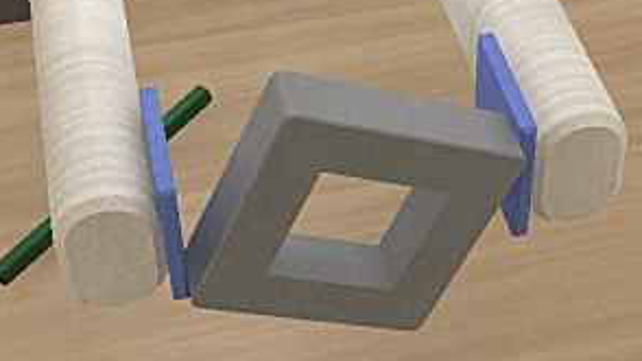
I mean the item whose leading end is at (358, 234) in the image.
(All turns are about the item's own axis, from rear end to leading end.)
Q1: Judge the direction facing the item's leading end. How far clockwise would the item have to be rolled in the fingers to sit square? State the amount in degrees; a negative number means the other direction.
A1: -25

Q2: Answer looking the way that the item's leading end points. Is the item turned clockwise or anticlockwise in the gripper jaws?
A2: Anticlockwise
